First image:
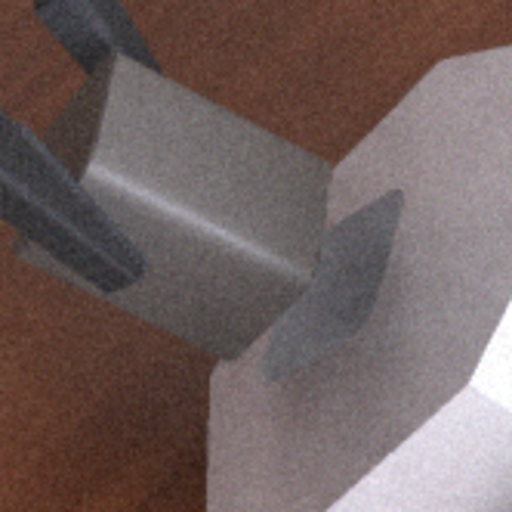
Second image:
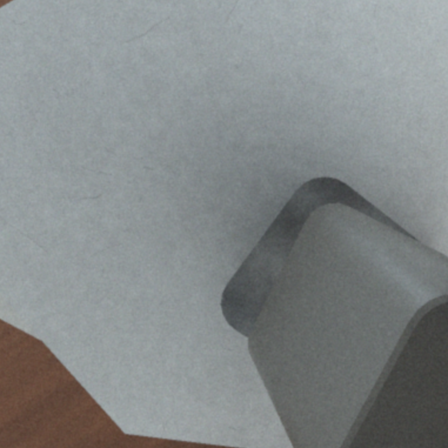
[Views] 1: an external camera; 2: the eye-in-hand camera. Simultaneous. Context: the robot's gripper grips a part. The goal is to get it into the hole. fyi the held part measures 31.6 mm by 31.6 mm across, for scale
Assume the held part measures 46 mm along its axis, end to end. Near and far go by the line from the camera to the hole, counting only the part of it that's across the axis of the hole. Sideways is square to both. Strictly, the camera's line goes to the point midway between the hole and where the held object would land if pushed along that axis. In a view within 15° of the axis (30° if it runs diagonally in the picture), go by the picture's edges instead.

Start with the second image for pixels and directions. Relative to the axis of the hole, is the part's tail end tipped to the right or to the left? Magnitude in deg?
Right, 5.0 degrees

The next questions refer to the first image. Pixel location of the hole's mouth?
(331, 287)

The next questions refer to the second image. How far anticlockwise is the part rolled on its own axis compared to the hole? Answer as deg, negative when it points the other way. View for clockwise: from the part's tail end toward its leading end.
9.8

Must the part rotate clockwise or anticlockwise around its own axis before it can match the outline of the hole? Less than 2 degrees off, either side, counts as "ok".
Clockwise

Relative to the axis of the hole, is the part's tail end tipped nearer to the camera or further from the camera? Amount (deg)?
Further, 4.6 degrees

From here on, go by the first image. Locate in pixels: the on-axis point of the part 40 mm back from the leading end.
(90, 167)

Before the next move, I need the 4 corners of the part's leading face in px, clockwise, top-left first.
(334, 157), (316, 280), (226, 370), (246, 249)

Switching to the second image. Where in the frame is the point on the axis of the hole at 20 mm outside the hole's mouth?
(356, 327)

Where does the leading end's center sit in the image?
(355, 309)

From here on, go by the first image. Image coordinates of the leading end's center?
(280, 264)

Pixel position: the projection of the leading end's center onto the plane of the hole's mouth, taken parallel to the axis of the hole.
(324, 293)

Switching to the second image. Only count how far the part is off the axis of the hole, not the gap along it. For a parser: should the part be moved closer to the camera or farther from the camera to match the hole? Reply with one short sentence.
It should be moved closer to the camera.

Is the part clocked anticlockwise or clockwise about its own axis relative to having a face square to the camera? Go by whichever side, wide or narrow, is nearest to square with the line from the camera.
Anticlockwise

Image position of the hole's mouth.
(335, 289)

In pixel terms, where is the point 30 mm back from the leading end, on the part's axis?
(421, 383)

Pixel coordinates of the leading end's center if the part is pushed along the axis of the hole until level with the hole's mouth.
(344, 290)

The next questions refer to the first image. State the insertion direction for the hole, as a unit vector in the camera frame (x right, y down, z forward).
[0.82, 0.47, 0.33]

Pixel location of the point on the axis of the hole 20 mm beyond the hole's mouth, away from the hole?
(245, 230)
